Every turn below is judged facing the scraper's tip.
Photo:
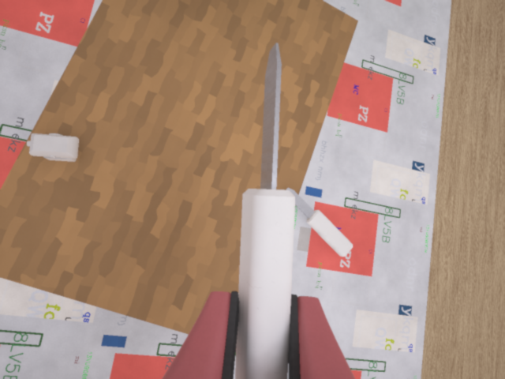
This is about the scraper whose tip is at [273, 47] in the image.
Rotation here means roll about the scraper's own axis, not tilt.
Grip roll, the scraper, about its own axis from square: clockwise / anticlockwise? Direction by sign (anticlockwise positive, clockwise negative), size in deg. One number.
+19
